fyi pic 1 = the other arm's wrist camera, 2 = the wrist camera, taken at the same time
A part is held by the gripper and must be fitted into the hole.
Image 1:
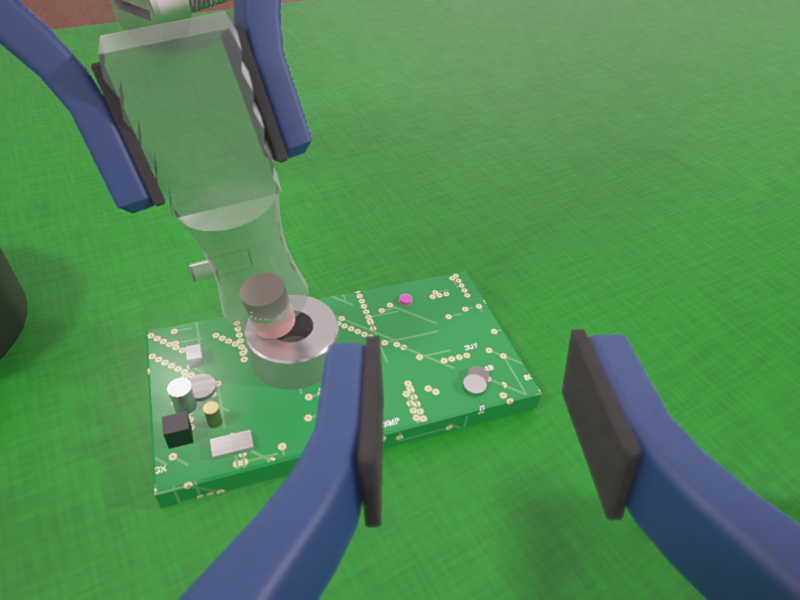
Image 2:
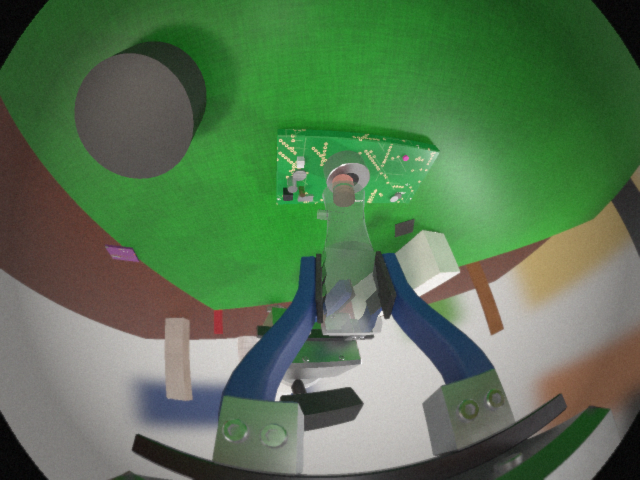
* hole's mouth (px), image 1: [291, 326]
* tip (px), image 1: [274, 322]
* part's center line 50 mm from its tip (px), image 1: [211, 155]
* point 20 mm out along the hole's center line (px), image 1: [286, 266]
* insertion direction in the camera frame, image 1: [-0.07, 0.71, 0.70]
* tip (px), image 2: [342, 181]
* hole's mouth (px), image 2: [348, 180]
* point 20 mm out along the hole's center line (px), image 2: [359, 210]
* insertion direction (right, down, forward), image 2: [-0.16, -0.84, 0.52]
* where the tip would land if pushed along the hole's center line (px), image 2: [341, 179]
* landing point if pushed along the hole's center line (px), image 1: [275, 326]
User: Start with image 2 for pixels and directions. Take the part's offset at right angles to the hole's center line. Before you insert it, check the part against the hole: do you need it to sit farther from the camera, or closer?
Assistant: Farther
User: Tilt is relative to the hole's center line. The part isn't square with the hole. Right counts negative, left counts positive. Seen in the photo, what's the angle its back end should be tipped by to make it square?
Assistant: -9°
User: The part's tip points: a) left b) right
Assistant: b
